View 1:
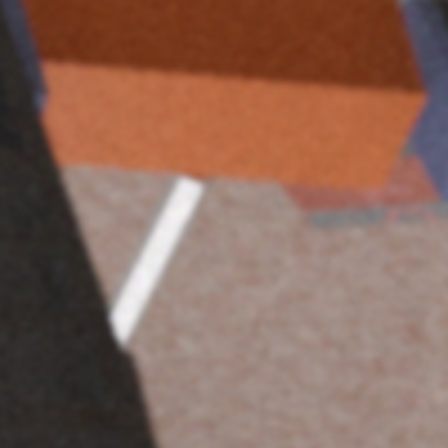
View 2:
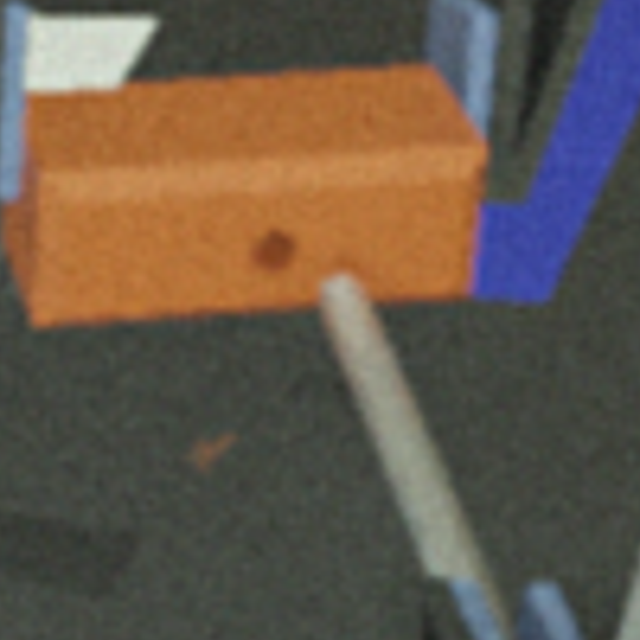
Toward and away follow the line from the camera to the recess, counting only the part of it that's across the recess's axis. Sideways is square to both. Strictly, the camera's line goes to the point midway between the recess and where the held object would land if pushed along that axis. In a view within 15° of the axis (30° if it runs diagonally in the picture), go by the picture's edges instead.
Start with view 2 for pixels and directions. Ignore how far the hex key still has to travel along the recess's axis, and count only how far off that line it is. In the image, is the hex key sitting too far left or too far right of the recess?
Right

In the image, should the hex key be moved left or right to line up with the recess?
Left

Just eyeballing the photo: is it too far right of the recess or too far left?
It's too far right.

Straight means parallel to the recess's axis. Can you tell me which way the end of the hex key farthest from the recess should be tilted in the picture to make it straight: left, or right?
Right

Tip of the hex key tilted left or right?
Right
